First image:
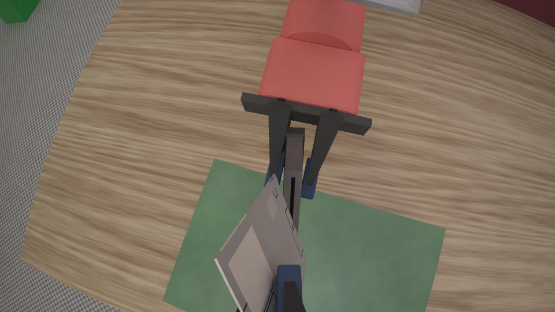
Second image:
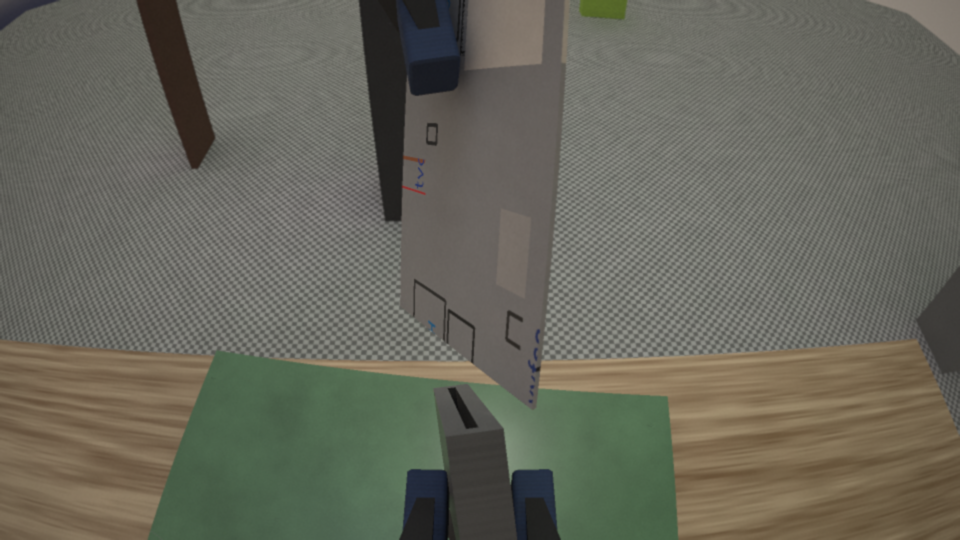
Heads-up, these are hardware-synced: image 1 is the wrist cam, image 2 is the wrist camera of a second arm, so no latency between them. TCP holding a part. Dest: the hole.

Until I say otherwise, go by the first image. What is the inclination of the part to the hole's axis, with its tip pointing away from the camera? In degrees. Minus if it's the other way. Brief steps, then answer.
If it were straight, the part would be seen about 46° from end-on
It's seen about 25° from end-on
Its rear end leans 46 - 25 = 21° toward the camera, so its tip points away from the camera
Final answer: 21
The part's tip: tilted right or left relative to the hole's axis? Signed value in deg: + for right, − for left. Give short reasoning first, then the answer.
Tip at [291, 219]
50 mm back along its center line: [273, 269]
If it were straight, that would be at [287, 300]
The difference has a component of 14.7 px left
At about 2.41 px/mm, that's 14.7 / 2.41 = 6.1 mm
Its rear end leans asin(6.1 / 50) = 7° that way, so its tip points right
Final answer: 7
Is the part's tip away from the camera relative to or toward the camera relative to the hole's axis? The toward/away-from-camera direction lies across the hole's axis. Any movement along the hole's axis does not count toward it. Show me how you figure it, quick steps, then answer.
The first image: tip at [291, 219], hole at [291, 214]
The second image: tip at [454, 348], hole at [459, 403]
Let g be the gap along the axis, d the offset away from the first image's camera, and s the offset to the right in the first image
s ≈ 0.2 mm
In the first image it looks 2.8 mm out along the axis: 0.71 g + 0.71 d = 2.8
In the second image it looks 11.0 mm out along the axis: 0.99 g + 0.16 d - 0.01 s = 11.0
Solving: g = 12.5 mm, d = -8.6 mm
Final answer: Toward
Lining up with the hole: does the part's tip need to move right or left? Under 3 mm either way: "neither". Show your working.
Tip at [291, 219], hole at [291, 214]
Gap along the axis ≈ 12.6 mm
Pushed straight in, it lands at [292, 203]
Its miss has a component of 0.3 px right
Scale that way ≈ 1.73 px/mm
Offset = 0.3 / 1.73 = 0.2 mm
Final answer: neither
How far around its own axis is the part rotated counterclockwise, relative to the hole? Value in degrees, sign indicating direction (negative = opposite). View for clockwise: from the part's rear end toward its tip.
24
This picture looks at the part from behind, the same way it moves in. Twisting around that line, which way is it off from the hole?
Counterclockwise.
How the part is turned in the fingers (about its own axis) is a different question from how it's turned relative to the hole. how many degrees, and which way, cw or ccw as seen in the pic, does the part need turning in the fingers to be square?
21° cw
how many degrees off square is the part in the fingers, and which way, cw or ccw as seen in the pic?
21° ccw
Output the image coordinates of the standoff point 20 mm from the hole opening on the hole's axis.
[290, 239]
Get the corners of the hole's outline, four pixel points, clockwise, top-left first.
[291, 177], [295, 177], [291, 243], [287, 243]
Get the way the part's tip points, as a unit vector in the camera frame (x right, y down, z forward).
[0.18, -0.22, 0.96]
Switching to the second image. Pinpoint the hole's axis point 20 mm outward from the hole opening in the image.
[448, 312]
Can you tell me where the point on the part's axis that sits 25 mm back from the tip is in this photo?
[460, 226]
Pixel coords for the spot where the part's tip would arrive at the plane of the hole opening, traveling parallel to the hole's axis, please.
[462, 409]
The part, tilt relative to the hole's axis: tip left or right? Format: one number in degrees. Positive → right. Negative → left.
-9
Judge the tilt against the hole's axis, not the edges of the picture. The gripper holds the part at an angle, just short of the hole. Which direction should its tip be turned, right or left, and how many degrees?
Right, 9 degrees
